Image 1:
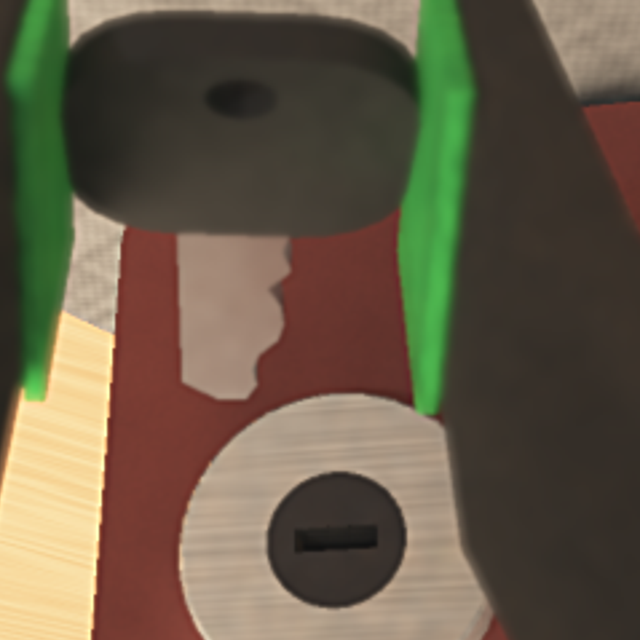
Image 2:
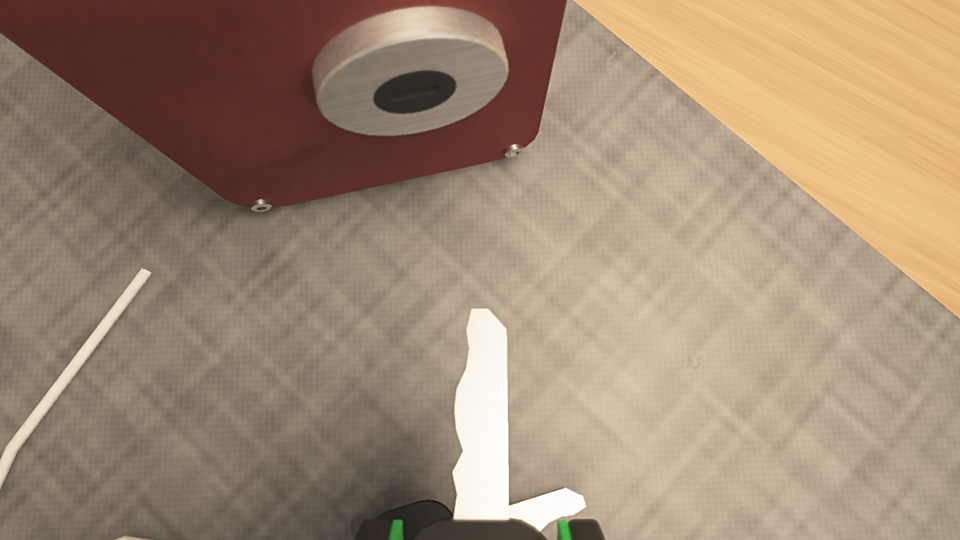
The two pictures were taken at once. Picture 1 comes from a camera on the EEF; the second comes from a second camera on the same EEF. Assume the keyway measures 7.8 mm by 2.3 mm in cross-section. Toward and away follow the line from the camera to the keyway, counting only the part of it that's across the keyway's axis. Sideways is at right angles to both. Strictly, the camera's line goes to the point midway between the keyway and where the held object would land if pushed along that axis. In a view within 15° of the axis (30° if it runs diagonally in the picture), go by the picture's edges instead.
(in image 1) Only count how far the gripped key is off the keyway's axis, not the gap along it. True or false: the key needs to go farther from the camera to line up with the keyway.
True
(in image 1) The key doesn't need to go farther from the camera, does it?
Yes, it does.
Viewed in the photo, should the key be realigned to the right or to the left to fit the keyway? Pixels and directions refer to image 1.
Right
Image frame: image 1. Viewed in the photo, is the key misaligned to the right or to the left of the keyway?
Left
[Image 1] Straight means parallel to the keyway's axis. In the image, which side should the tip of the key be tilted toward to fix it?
Right
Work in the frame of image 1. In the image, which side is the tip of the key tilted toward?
Left
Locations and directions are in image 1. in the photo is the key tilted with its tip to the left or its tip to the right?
left
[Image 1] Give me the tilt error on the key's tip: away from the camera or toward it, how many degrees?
Away from the camera, 9°
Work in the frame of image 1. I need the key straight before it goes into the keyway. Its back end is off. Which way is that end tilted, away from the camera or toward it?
Toward the camera.
